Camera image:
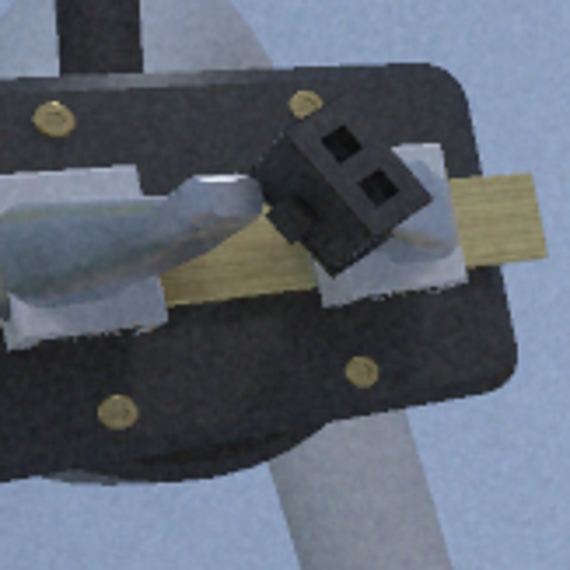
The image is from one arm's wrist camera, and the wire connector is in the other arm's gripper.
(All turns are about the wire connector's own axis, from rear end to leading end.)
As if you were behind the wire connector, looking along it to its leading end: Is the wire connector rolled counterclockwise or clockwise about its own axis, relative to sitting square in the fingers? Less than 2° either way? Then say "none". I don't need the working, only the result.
clockwise
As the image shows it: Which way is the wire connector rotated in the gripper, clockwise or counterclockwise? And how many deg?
28° counterclockwise
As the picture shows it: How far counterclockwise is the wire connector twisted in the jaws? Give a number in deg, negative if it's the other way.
28
